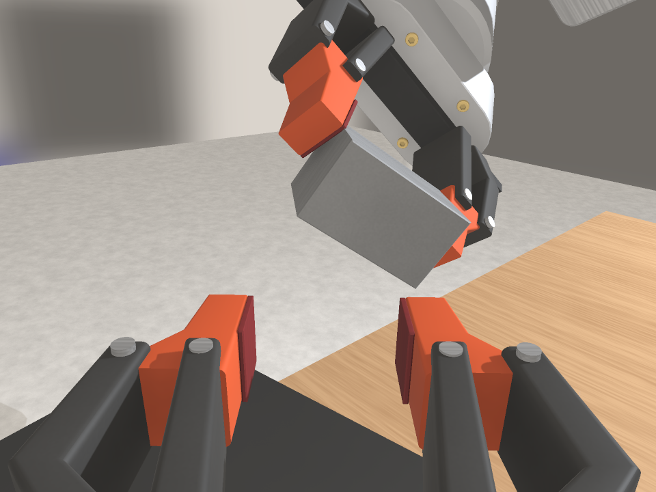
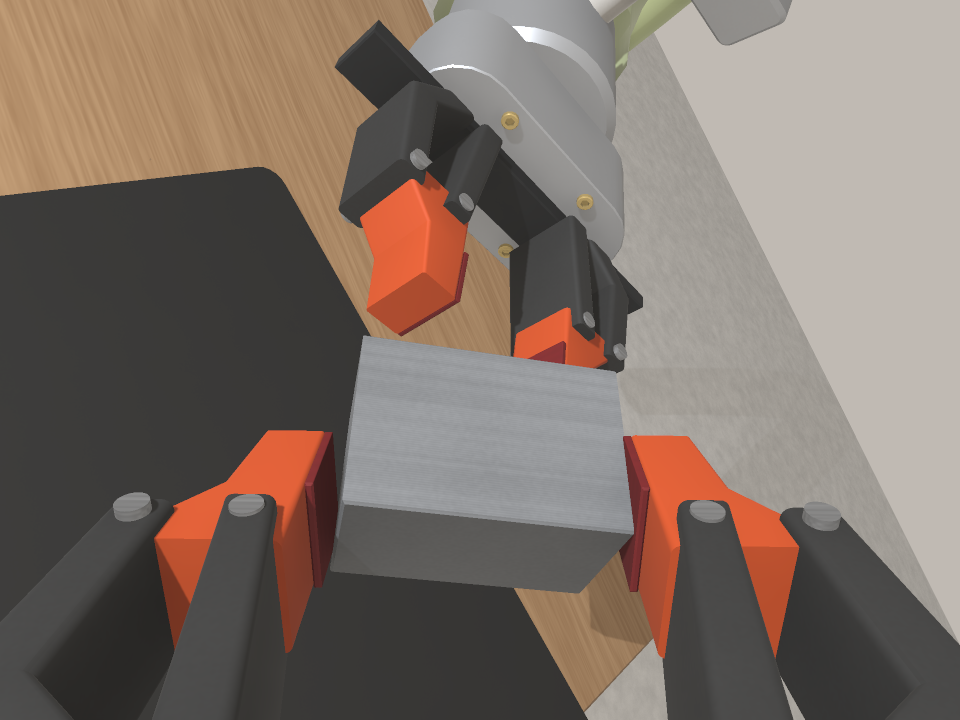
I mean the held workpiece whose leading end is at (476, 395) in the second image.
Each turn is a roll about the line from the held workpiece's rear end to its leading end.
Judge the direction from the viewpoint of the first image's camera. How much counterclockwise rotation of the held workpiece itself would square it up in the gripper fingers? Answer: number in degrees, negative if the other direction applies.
-12
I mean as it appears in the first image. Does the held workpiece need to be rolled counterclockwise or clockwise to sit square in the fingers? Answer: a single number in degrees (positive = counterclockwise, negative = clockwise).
-12
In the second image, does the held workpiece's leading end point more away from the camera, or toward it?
Away
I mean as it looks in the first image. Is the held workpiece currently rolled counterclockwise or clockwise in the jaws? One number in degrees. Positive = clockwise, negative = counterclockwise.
-12
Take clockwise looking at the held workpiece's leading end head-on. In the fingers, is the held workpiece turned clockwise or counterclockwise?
Counterclockwise
